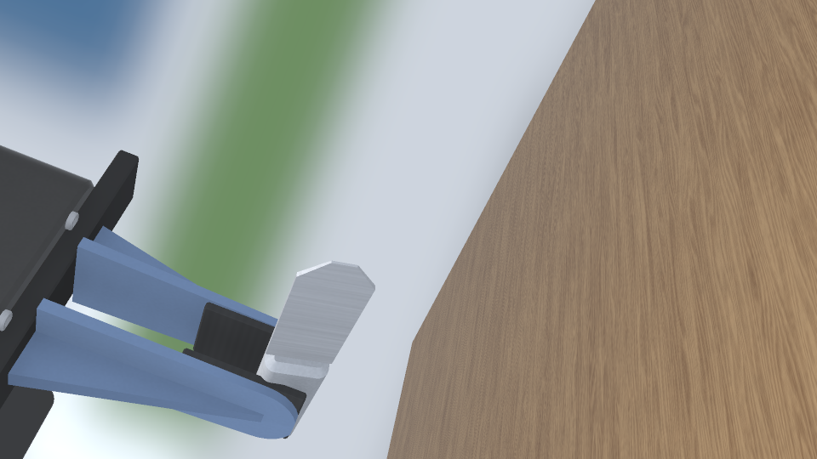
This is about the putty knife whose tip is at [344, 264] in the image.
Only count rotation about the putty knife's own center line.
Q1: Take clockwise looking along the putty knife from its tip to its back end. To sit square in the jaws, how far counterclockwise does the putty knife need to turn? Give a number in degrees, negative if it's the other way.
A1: -13
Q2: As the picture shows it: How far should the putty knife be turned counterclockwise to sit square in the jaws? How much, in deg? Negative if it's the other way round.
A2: -13
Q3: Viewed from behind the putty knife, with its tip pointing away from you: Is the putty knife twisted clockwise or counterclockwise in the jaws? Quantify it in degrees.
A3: 13° clockwise
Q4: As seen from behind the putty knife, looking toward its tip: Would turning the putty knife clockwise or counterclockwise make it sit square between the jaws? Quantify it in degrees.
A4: 13° counterclockwise
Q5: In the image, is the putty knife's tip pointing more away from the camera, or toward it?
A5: toward
